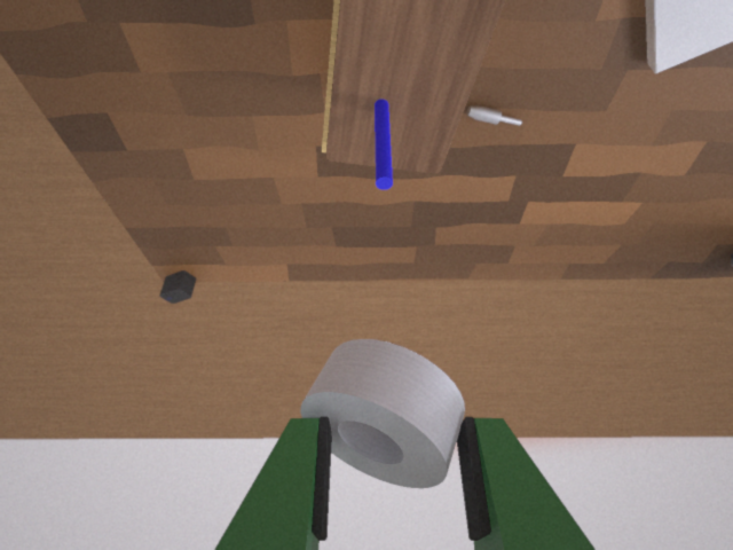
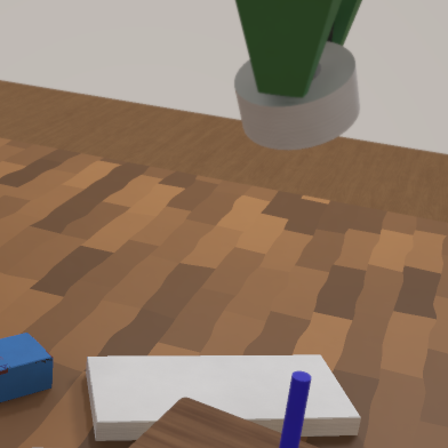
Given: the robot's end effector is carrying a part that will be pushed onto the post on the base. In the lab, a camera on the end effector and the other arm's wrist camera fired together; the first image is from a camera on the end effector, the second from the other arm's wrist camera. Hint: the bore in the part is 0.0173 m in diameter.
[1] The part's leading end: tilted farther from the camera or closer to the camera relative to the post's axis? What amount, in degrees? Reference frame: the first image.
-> Farther, 13°
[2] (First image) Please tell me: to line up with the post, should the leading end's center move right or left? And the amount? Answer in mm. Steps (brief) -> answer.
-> Leading end at (394, 388), post at (384, 183)
Gap along the axis ≈ 96.3 mm
Pushed straight on, it lands at (385, 154)
Its miss has a component of 1.9 px right
Scale that way ≈ 2.42 px/mm
Offset = 1.9 / 2.42 = 0.8 mm
Answer: Left, 0.8 mm
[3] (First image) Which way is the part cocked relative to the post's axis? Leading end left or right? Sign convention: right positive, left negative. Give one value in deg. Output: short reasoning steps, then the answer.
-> Leading end at (394, 388)
10 mm back along its center line: (380, 420)
If it were straight, that would be at (395, 426)
The difference has a component of 15.3 px left
At about 3.95 px/mm, that's 15.3 / 3.95 = 3.9 mm
Its back end leans asin(3.9 / 10) = 23° that way, so its leading end points right
Answer: 23
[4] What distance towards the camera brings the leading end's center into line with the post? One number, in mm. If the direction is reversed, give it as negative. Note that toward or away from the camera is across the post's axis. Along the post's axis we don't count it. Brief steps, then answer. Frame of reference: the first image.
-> The first image: leading end at (394, 388), post at (384, 183)
The second image: leading end at (300, 115), post at (301, 376)
Let g be the gap along the axis, d the offset away from the first image's camera, and s the offset to the right in the first image
s ≈ 0.8 mm
In the first image it looks 53.7 mm out along the axis: 0.68 g + 0.74 d = 53.7
In the second image it looks -15.4 mm across the axis (right is positive): 1.0 d + 0.05 s = -15.4
Solving: g = 95.8 mm, d = -15.4 mm
Answer: -15.4
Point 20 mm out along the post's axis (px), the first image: (385, 218)
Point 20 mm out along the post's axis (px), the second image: (310, 329)
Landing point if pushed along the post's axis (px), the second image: (261, 365)
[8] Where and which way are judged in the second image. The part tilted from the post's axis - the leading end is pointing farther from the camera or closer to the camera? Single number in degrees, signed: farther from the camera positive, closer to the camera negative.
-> 22
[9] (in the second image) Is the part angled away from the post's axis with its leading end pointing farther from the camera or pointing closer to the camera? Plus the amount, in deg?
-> Farther, 22°
